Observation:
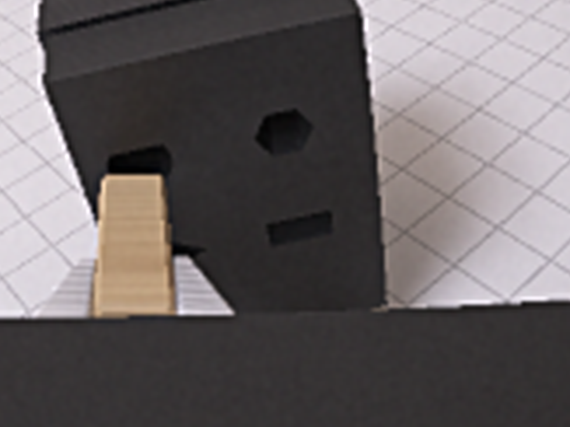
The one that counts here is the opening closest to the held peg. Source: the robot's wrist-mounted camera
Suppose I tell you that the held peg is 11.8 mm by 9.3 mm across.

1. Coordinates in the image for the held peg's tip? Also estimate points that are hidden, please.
(133, 190)
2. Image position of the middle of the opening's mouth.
(139, 164)
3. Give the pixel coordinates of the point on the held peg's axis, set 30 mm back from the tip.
(134, 275)
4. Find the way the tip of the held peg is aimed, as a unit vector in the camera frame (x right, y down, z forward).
[0.00, -0.41, 0.91]
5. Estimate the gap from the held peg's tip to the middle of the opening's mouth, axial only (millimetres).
3.9 mm
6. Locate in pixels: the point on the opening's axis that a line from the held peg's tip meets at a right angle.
(140, 178)
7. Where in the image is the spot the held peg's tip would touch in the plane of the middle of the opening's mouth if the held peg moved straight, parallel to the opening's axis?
(132, 176)
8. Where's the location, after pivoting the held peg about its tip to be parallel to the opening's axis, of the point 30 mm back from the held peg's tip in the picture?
(139, 315)
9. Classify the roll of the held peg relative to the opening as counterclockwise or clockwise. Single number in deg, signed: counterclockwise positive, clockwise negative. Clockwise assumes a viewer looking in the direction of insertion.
-14
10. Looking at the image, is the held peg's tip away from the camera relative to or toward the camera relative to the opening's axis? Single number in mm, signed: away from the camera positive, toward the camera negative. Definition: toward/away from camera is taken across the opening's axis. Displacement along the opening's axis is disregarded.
+2.8
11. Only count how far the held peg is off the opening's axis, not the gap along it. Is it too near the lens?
No
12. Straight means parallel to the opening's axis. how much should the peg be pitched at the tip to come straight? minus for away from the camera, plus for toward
+15°
